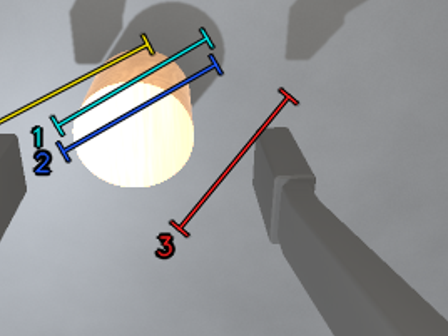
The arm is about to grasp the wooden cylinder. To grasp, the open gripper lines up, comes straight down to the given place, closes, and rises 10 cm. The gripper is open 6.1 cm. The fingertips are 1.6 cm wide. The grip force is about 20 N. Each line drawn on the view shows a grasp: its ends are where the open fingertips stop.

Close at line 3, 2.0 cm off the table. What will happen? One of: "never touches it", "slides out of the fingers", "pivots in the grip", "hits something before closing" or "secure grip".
never touches it
